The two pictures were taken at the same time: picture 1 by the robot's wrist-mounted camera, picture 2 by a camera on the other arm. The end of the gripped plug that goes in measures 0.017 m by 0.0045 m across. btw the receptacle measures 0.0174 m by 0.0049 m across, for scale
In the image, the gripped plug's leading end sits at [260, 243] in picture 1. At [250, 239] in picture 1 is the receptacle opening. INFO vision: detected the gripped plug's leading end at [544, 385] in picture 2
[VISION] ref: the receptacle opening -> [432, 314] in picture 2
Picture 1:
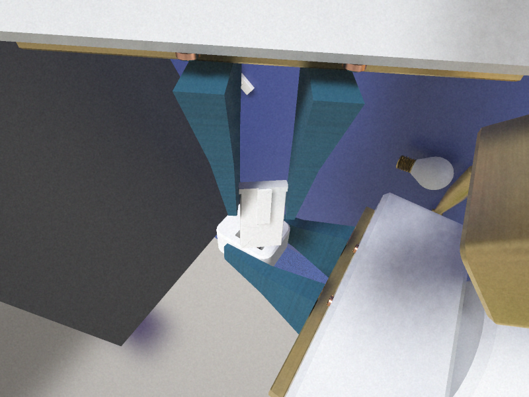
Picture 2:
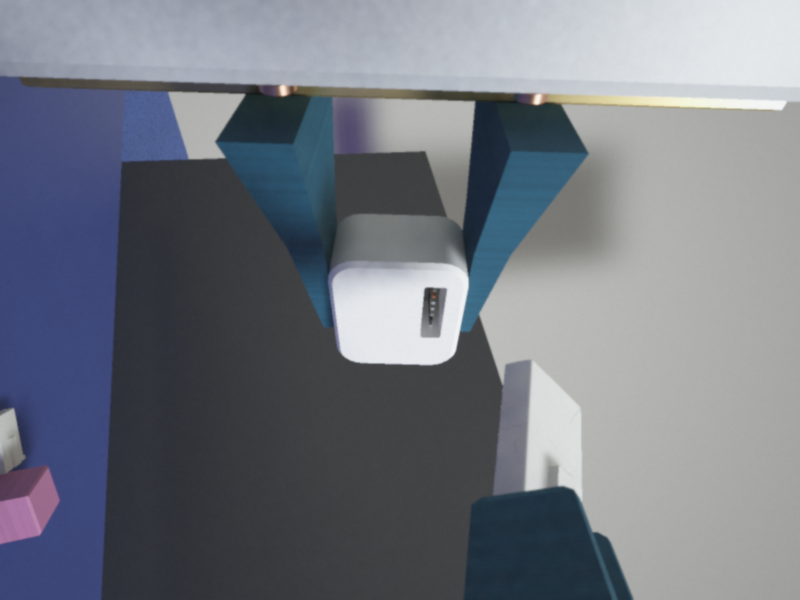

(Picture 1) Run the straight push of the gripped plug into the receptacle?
No. Tilt the gripped plug's tail end 13 degrees toward the viewer, pivoting on its tip. Turn it 41 degrees clockwise, as seen from its tail end. Shift the gripped plug 4.8 mm to the left and 21.1 mm away from the viewer. Then slide it straight in.
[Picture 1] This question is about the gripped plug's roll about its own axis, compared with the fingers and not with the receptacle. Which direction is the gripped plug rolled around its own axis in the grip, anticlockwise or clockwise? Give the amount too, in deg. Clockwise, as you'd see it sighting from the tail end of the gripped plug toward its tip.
anticlockwise, 12 degrees
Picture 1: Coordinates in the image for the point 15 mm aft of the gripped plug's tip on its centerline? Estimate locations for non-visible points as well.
[262, 214]
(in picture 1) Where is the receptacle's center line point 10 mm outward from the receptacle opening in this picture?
[250, 228]
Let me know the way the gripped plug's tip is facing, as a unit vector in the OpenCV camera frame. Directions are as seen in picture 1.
[-0.04, 0.84, 0.54]
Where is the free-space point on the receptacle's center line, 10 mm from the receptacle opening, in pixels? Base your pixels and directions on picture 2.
[434, 351]
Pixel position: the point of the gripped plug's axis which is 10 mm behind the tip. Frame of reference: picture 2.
[542, 448]
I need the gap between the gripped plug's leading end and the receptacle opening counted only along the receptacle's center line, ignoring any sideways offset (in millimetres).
26.4 mm
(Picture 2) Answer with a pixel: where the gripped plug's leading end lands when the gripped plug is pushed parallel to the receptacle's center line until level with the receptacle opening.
[518, 267]
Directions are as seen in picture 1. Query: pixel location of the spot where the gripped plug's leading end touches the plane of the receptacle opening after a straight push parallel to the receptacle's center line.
[258, 275]
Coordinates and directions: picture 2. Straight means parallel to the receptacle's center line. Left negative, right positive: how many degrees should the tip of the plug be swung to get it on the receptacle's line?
-12°
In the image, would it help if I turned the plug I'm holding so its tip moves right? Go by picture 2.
No
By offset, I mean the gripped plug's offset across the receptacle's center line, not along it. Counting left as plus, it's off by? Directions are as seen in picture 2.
-18.5 mm
